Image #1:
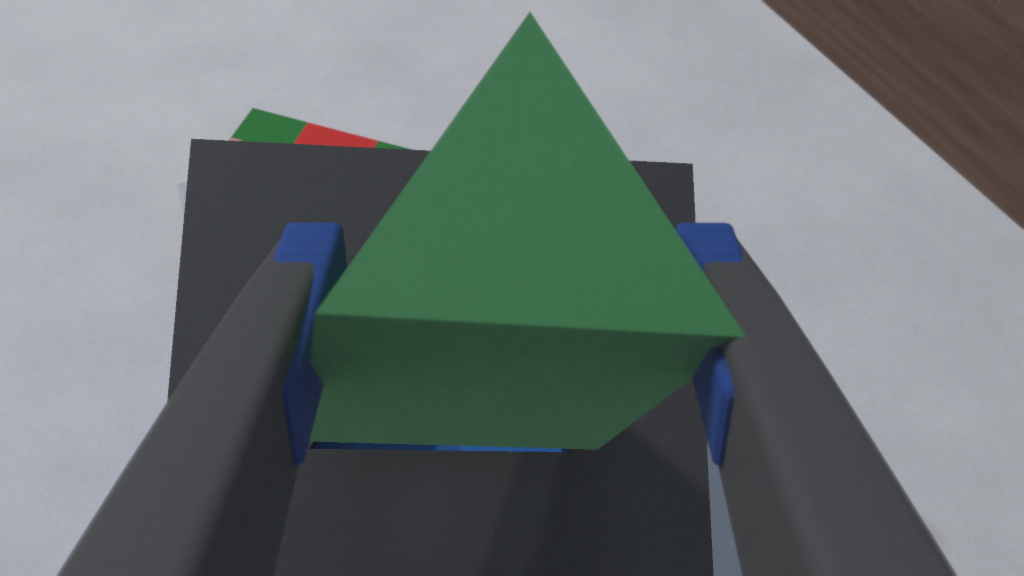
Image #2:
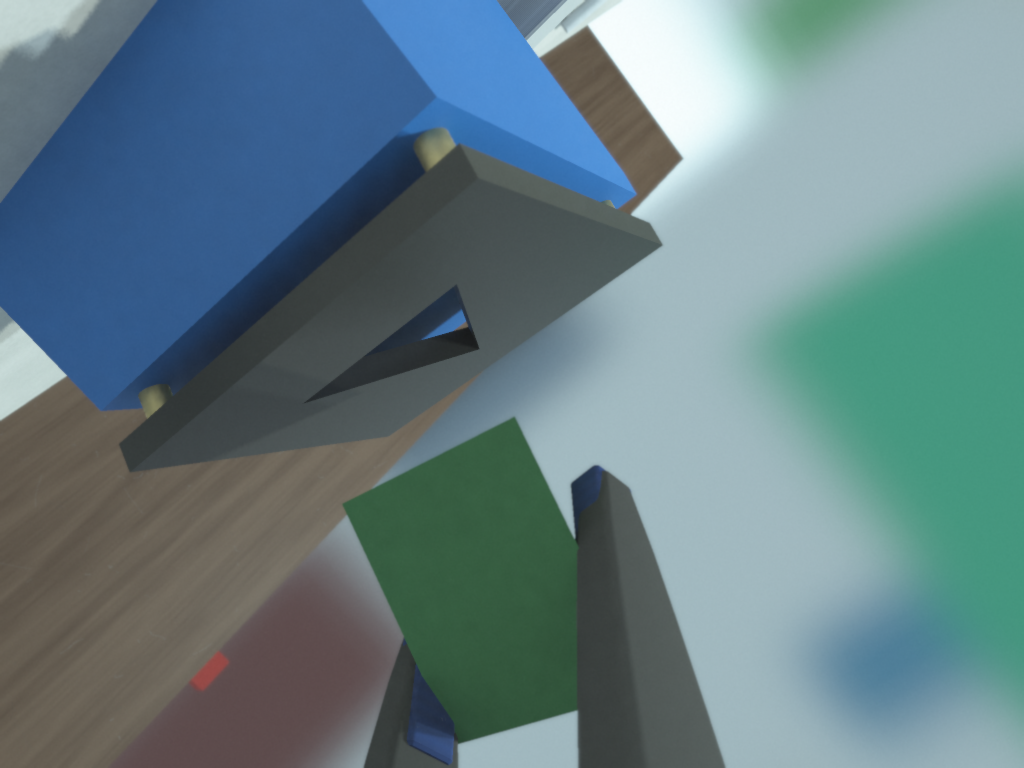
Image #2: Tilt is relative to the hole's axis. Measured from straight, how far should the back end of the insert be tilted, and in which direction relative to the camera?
9°, toward the camera
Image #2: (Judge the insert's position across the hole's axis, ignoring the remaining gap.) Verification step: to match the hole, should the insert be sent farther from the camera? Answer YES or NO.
YES
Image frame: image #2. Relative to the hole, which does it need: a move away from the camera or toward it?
away
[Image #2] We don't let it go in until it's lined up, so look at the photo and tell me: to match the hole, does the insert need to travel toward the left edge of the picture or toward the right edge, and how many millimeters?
Toward the right edge, 1.1 mm
